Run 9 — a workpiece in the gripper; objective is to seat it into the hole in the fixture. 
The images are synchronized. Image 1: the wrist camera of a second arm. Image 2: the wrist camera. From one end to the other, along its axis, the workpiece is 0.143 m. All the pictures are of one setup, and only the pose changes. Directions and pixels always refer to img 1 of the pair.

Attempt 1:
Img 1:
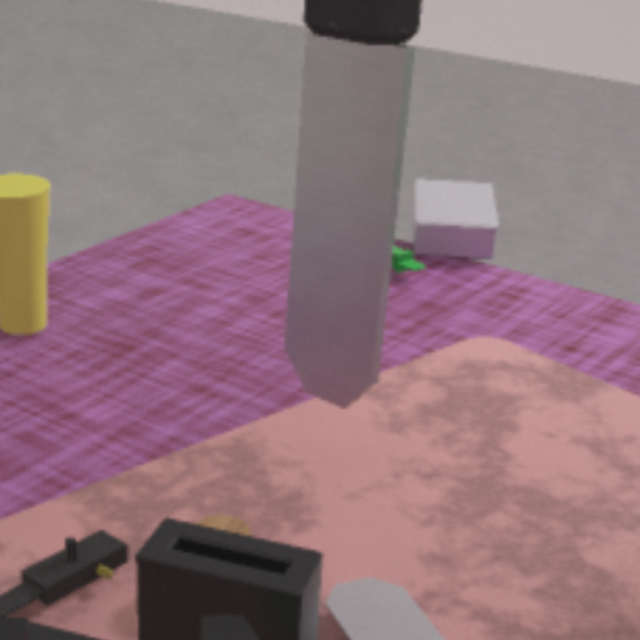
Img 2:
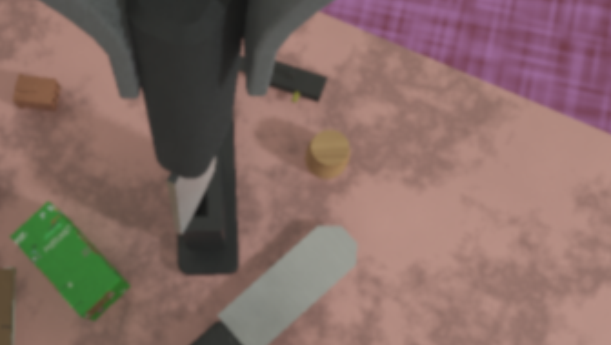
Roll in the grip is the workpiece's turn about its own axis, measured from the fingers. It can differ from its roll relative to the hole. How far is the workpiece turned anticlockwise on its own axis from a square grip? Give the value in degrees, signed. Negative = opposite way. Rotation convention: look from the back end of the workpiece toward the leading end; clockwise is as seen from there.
-27

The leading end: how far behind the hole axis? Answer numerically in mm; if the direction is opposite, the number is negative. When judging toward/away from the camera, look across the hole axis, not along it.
-4.5

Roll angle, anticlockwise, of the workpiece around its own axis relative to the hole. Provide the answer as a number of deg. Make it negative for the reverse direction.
-27

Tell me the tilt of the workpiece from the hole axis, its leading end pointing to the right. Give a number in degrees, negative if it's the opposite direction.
-1

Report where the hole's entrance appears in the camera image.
(229, 553)

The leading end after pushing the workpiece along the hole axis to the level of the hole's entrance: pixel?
(314, 568)

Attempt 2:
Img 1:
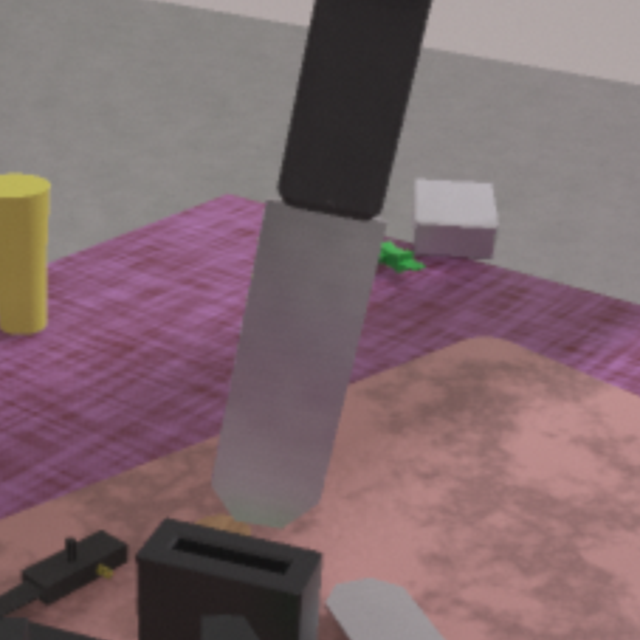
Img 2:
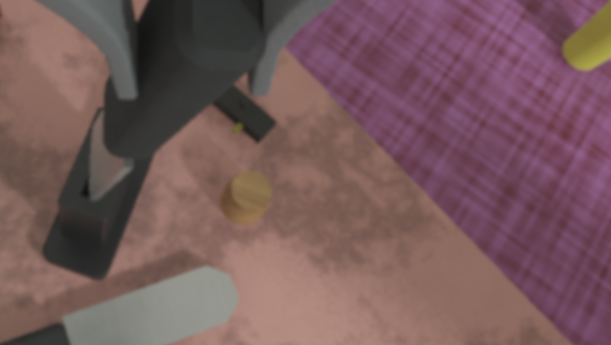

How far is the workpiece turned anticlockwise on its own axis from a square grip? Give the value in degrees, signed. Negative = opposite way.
-2

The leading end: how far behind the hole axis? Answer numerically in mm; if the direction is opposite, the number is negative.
-3.5

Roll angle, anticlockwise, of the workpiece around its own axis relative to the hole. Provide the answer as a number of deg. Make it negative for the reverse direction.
20

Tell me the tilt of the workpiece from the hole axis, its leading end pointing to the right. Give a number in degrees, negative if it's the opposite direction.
-9

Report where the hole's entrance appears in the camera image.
(229, 553)

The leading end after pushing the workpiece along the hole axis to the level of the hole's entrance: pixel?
(256, 562)

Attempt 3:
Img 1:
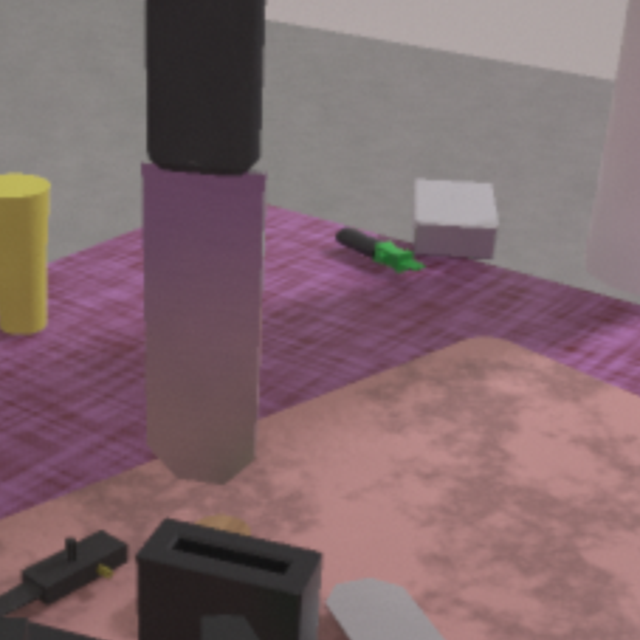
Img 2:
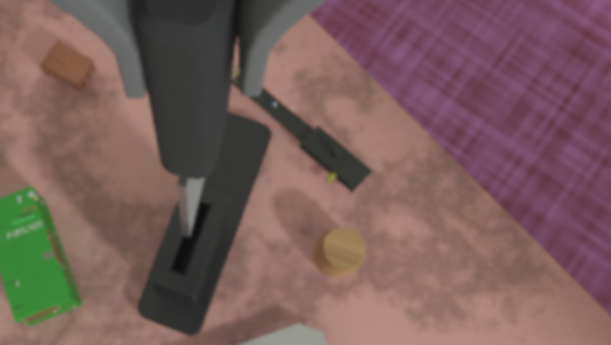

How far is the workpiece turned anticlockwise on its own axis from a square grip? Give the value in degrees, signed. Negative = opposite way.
-15

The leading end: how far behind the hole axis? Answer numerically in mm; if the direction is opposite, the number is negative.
1.9

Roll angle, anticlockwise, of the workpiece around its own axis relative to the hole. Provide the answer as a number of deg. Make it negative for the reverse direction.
7

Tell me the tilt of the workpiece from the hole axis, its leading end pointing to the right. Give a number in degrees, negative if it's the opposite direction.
0

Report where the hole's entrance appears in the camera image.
(229, 553)

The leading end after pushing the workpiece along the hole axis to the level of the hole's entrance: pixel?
(200, 548)
